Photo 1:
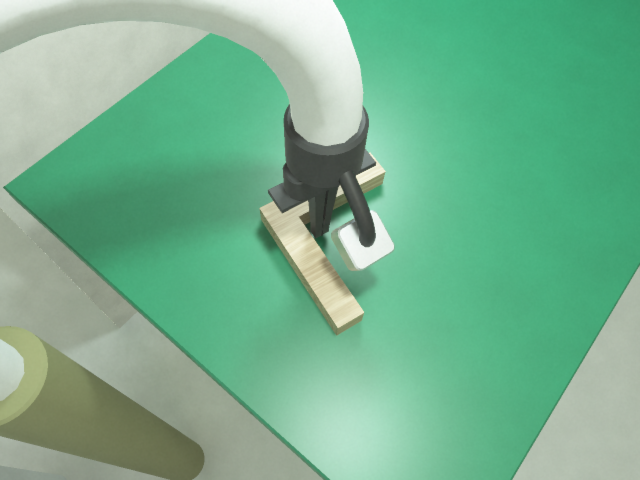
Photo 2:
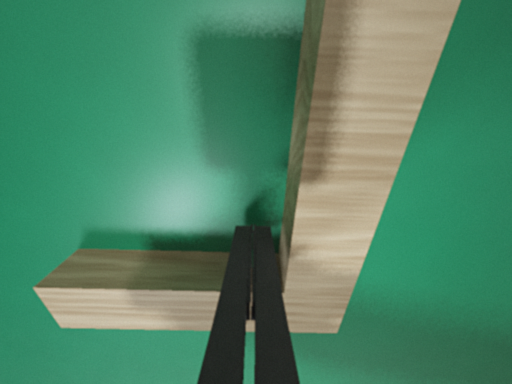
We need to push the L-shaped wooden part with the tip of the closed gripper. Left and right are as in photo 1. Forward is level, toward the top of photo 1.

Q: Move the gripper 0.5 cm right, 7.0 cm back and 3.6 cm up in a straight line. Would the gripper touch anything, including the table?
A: Yes
